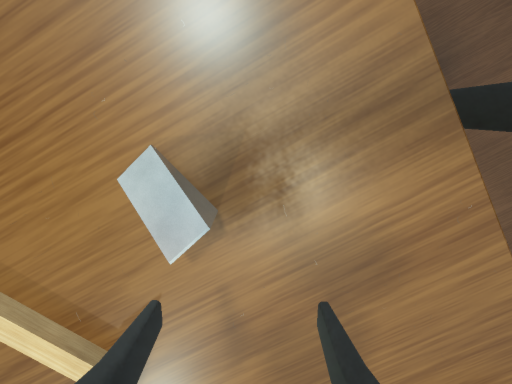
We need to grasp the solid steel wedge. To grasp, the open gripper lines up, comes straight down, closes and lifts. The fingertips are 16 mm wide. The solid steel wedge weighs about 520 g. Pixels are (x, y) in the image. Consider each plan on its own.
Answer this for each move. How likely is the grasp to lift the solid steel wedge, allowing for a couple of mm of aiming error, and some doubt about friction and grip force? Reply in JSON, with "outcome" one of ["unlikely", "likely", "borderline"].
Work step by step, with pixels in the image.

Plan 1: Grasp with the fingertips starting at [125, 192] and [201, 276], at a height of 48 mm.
Way in: clear.
Between the pads: nothing. They close 7 mm short of it.
Answer: {"outcome": "unlikely"}

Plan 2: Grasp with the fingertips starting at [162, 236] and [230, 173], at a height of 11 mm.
Way in: clear.
The fingers overlap it by 27 mm from their tips.
Width at the pads: 40 mm
Once gripped, the pads press on it head-on.
Weight: about 520 g
Center of mass: [173, 209], 10 mm horizontally from the middle of where it's gripped
The pads can hold that.
Answer: {"outcome": "likely"}

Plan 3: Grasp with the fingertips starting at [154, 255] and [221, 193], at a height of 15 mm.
Way in: clear.
The fingers overlap it by 26 mm from their tips.
Width at the pads: 39 mm
Once gripped, the pads press on it head-on.
Weight: about 520 g
Center of mass: [173, 209], 16 mm horizontally from the middle of where it's gripped
The pads can hold that.
Answer: {"outcome": "likely"}

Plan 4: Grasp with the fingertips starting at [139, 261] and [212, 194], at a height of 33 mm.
Way in: clear.
The fingers overlap it by 5 mm from their tips.
Width at the pads: 39 mm
Once gripped, the pads press on it head-on.
Weight: about 520 g
Center of mass: [173, 209], 14 mm horizontally from the middle of where it's gripped
The pads can hold that.
Answer: {"outcome": "likely"}
